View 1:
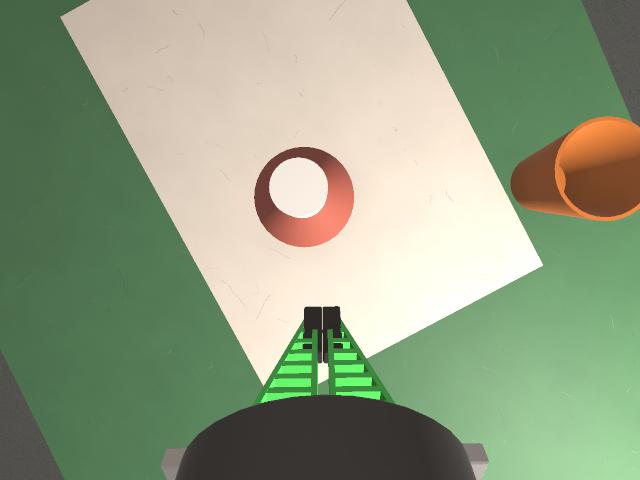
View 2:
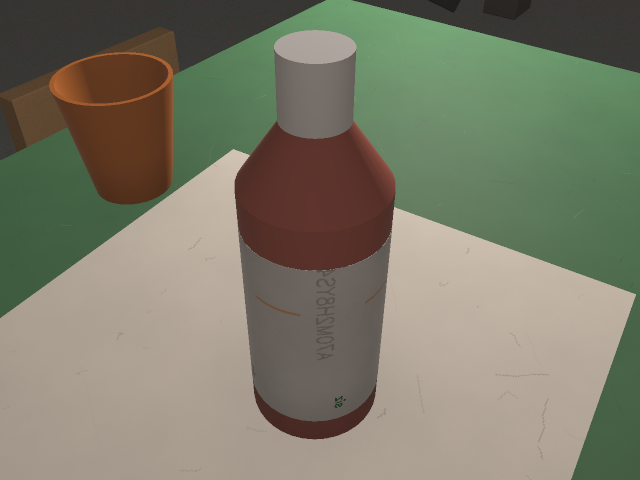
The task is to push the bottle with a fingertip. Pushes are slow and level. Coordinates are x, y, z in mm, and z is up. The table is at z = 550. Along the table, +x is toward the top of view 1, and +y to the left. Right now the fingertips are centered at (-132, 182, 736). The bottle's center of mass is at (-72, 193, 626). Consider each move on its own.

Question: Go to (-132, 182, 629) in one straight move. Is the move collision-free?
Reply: Yes.

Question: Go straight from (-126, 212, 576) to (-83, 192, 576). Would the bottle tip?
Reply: No

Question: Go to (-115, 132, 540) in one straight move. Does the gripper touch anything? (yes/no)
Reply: yes
